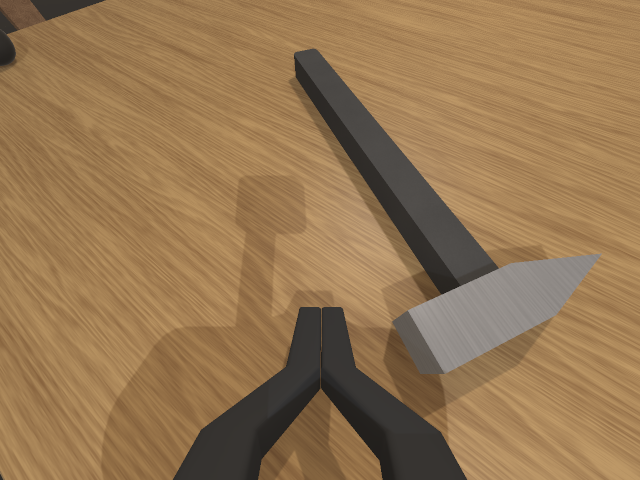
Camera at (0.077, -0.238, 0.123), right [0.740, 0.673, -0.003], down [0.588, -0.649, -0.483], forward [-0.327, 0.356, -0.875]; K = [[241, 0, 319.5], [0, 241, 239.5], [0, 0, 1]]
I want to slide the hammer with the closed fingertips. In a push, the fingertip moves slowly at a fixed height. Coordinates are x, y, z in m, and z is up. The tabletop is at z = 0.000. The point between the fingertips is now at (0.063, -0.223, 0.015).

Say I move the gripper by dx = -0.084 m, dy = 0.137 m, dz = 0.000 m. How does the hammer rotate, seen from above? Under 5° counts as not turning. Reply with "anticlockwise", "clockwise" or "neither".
clockwise

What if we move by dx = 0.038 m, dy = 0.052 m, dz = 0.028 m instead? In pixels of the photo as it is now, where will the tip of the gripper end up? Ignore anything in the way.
(496, 265)

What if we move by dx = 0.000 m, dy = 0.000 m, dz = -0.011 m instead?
(320, 322)
